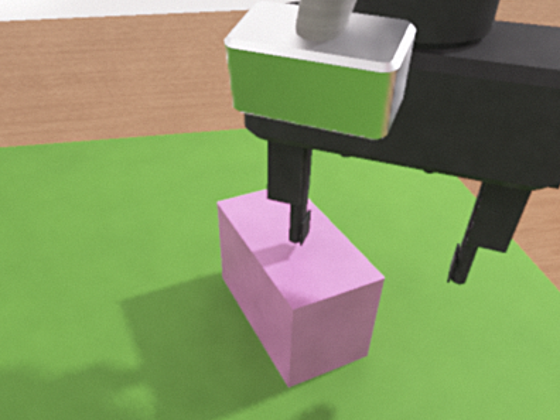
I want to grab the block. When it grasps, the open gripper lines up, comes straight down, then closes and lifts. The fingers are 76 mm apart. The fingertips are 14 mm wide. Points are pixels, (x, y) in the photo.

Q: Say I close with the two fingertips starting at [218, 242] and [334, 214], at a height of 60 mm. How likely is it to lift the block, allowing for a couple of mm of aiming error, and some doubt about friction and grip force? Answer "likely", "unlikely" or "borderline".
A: likely
